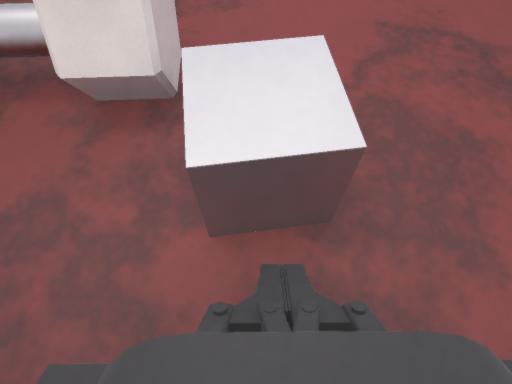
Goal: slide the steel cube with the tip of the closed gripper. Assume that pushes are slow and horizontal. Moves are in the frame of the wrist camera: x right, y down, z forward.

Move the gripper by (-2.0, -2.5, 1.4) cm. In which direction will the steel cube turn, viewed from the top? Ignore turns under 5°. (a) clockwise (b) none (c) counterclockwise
a
